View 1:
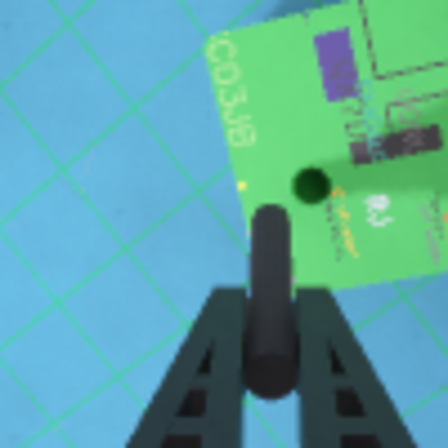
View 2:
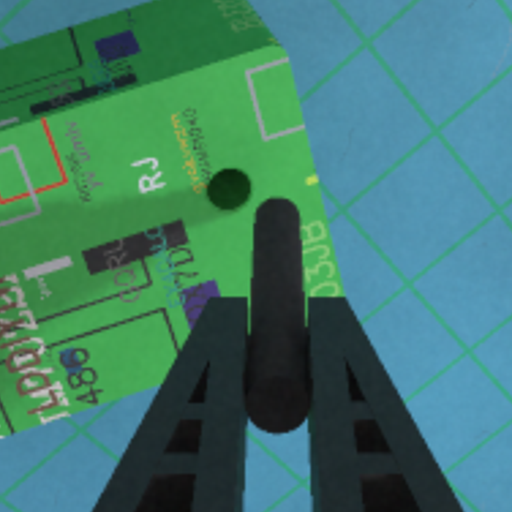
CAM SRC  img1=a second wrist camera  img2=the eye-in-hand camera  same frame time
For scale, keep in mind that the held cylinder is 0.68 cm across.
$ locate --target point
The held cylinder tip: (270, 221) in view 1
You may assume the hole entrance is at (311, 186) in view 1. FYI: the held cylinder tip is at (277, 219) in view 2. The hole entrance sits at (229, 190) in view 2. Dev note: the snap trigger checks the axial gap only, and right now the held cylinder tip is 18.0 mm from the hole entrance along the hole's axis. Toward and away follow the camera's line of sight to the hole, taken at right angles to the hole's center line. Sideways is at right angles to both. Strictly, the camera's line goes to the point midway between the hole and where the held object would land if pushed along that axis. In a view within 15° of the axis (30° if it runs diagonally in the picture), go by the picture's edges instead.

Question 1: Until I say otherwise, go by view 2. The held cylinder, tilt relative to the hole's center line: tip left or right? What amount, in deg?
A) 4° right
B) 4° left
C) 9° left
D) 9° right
D
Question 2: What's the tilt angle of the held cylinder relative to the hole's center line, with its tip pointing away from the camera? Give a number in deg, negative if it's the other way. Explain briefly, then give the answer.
Tip at (277, 219)
50 mm back along its center line: (277, 367)
If it were straight, that would be at (378, 405)
The difference has a component of 70.6 px towards the camera
At about 7.22 px/mm, that's 70.6 / 7.22 = 9.8 mm
Its back end leans asin(9.8 / 50) = 11° that way, so its tip points away from the camera
=> 11
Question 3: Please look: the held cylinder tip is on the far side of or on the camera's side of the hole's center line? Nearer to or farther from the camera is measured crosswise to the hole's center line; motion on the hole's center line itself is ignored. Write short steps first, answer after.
View 2: tip at (277, 219), hole at (229, 190)
View 1: tip at (270, 221), hole at (311, 186)
Let g be the gap along the axis, d the offset away from view 2's camera, and s the offset to the right in view 2
s ≈ 4.5 mm
In view 2 it looks 6.8 mm out along the axis: 0.44 g + 0.9 d - 0.02 s = 6.8
In view 1 it looks -0.4 mm across the axis (down is positive): -0.94 d - 0.35 s = -0.4
Solving: g = 18.2 mm, d = -1.2 mm
=> Camera's side
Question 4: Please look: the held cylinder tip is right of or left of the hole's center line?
Right
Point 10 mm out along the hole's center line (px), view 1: (300, 196)
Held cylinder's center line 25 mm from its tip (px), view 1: (270, 275)
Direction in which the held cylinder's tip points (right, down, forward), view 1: [0.01, -0.44, 0.90]
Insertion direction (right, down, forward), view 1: [0.23, -0.33, 0.91]
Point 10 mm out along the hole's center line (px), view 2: (242, 217)
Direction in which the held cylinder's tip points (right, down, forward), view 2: [0.01, -0.44, 0.90]
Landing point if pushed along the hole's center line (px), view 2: (251, 170)
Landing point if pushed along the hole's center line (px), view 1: (292, 201)
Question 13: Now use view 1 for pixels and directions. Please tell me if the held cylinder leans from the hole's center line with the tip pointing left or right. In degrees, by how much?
13° left
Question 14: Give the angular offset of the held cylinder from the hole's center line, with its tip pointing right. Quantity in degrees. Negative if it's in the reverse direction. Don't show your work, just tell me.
-13
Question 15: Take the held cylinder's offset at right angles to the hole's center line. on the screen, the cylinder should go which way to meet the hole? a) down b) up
b
